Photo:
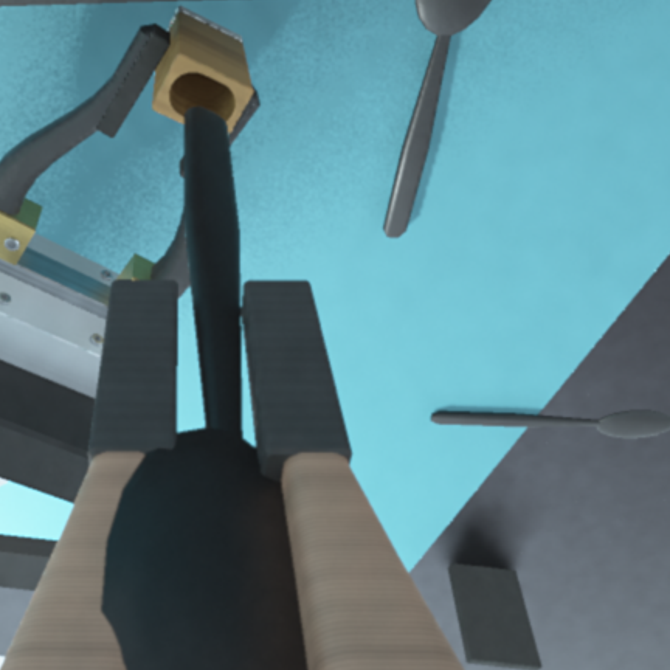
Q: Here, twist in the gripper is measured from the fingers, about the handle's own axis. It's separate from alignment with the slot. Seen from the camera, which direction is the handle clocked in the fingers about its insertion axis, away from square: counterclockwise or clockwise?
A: clockwise

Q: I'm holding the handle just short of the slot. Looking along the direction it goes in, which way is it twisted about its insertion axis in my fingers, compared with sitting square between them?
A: Clockwise

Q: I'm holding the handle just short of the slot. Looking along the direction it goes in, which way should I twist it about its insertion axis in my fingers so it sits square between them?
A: Counterclockwise

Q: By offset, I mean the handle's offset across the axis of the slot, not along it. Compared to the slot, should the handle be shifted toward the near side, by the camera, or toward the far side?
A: Toward the far side, 2.8 mm.
